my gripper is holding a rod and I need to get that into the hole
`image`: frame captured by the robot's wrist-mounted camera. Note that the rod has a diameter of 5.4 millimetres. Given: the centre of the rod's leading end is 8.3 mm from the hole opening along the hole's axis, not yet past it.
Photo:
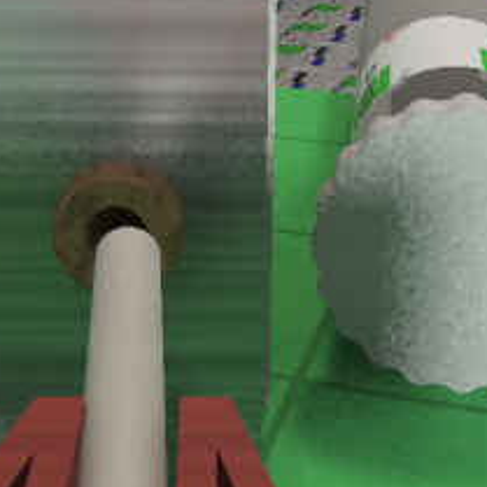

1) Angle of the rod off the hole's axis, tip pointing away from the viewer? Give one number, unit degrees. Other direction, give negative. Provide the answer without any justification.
-1
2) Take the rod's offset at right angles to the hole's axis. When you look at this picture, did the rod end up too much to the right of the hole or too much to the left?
right
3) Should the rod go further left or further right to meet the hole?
left
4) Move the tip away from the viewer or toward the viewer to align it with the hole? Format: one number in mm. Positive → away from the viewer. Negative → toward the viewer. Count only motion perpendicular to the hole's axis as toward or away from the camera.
2.5
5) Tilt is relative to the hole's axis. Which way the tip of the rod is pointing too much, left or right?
It points too much to the left.
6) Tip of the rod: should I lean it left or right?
Right.
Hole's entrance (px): (116, 238)
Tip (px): (127, 256)
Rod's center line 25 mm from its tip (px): (123, 433)
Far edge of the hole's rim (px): (110, 266)
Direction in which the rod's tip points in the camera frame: [-0.05, -0.32, 0.95]
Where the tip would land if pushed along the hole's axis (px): (135, 216)
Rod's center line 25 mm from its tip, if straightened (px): (95, 425)
